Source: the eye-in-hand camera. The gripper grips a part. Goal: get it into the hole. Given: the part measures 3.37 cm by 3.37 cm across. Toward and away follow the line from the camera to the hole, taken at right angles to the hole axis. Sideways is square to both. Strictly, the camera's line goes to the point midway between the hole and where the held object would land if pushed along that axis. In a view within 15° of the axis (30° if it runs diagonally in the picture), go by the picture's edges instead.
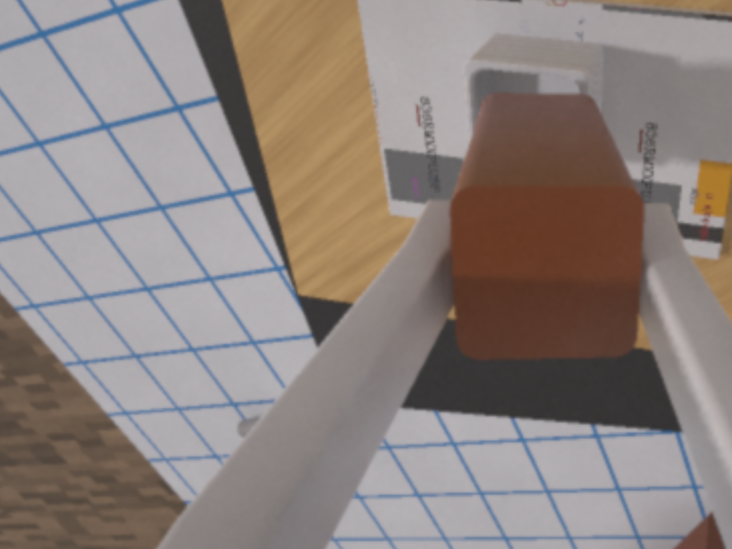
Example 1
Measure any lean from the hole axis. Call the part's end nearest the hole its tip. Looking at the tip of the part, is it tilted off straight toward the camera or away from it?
Away
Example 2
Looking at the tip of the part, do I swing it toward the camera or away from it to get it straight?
Toward
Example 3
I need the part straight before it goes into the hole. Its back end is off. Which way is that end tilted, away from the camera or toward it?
Toward the camera.
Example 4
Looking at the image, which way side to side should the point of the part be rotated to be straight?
Right
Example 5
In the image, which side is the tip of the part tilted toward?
Left
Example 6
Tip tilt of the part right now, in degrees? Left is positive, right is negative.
+6.9°
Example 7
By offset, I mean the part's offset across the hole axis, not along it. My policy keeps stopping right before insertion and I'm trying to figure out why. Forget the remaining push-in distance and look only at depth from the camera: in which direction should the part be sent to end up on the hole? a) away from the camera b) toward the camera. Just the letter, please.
a
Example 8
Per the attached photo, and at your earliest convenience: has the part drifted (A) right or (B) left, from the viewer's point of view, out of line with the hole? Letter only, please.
A
